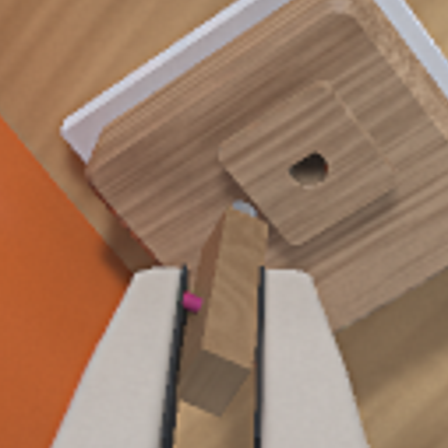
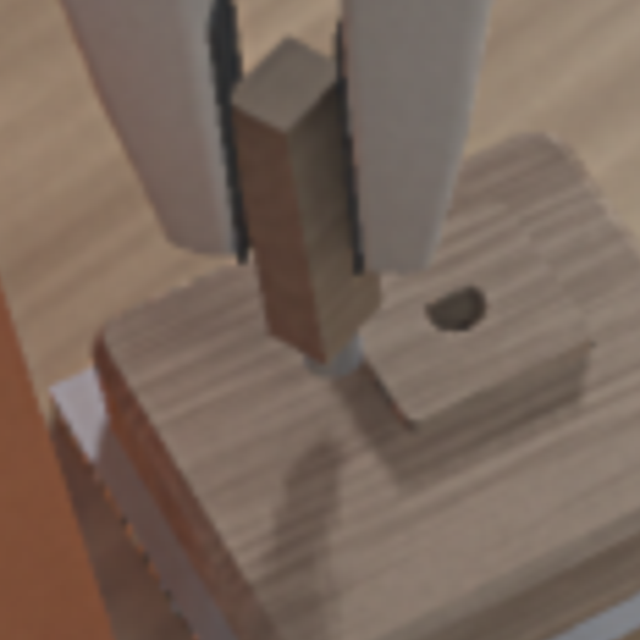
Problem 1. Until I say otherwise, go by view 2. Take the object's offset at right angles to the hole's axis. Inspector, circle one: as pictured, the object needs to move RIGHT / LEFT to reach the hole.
Right
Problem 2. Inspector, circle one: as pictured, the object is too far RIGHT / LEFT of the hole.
Left
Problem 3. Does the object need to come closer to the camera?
No.
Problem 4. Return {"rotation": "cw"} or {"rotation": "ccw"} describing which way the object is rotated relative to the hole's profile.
{"rotation": "ccw"}
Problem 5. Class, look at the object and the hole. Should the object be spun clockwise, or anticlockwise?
clockwise
